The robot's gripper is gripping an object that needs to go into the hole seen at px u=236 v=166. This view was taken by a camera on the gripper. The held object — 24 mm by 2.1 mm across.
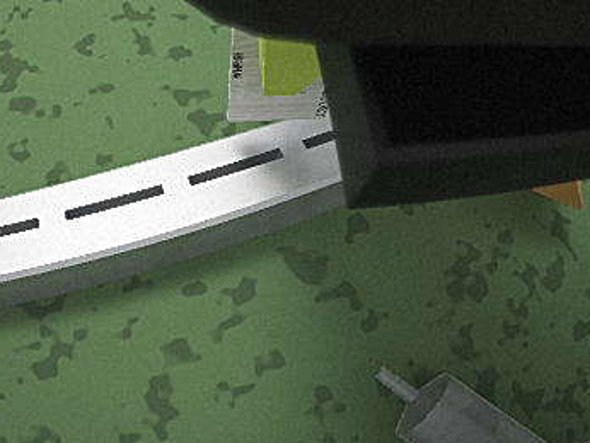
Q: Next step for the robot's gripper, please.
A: Turn the object 18 degrees anticlockwise, as seen from its top. Move the object 7.7 mm to the left and 10.4 mm toward the viewer. Then guide it straight in.
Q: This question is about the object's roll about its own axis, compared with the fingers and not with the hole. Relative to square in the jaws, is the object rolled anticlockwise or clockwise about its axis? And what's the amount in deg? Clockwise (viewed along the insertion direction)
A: 0 degrees
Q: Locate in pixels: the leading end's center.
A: (275, 117)
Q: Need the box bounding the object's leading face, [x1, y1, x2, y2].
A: [226, 112, 323, 122]
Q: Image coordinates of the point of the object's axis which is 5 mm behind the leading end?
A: (278, 105)
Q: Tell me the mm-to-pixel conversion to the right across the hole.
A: 4.0
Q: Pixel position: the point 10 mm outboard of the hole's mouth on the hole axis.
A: (238, 145)
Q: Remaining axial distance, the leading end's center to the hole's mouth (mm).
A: 8.9 mm
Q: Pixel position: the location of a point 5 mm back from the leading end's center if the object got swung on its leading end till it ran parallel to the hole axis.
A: (278, 105)
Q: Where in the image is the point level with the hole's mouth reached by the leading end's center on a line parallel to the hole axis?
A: (271, 137)
